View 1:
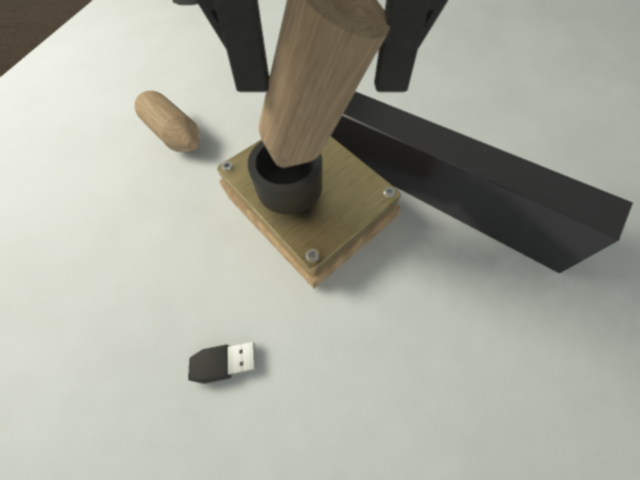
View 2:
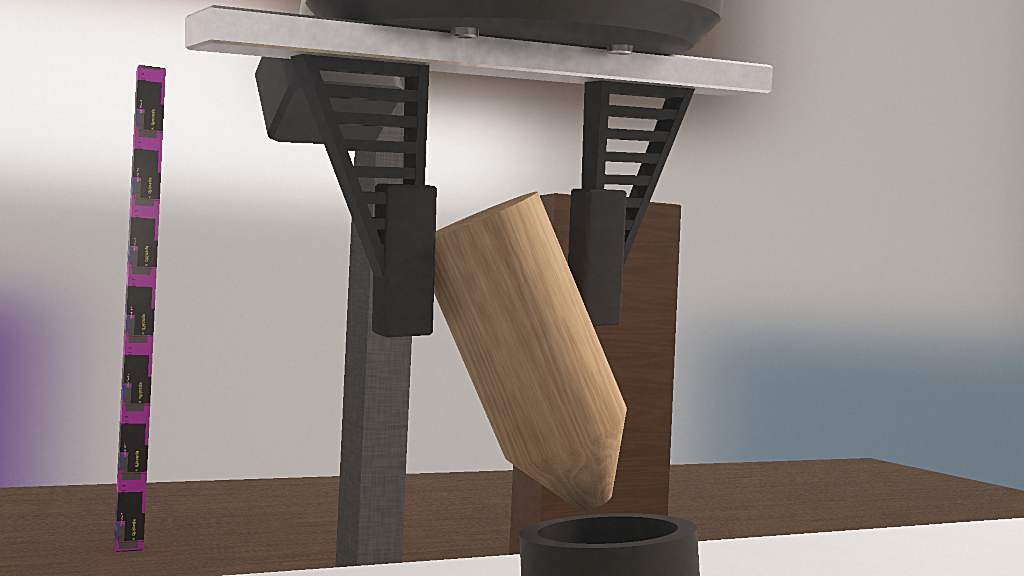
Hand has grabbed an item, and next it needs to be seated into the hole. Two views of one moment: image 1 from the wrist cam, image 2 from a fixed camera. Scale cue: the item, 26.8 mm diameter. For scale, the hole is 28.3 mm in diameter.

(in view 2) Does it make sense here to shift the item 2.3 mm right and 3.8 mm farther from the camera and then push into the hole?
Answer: Not yet. That move goes the wrong way. Swing the item's tail end 19 degrees right and 12 degrees farther from the camera, pivoting on its leading end. Move the item 2.3 mm right and 3.8 mm closer to the camera. Then slide it straight in.
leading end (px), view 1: (282, 160)
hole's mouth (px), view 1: (284, 160)
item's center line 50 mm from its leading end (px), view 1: (324, 51)
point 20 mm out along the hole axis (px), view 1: (278, 126)
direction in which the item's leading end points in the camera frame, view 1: [-0.37, 0.37, 0.85]
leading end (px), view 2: (594, 501)
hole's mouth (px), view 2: (607, 529)
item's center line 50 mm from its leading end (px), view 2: (501, 279)
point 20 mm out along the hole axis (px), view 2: (601, 430)
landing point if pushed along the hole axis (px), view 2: (595, 526)
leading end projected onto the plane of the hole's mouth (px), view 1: (283, 168)

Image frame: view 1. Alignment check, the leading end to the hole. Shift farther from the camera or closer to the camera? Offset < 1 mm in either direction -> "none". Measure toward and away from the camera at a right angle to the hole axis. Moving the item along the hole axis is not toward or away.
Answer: farther

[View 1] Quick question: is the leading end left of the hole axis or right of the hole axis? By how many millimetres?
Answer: left, 1.2 mm

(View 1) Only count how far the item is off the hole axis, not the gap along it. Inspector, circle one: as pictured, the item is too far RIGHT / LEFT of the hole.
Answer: Left
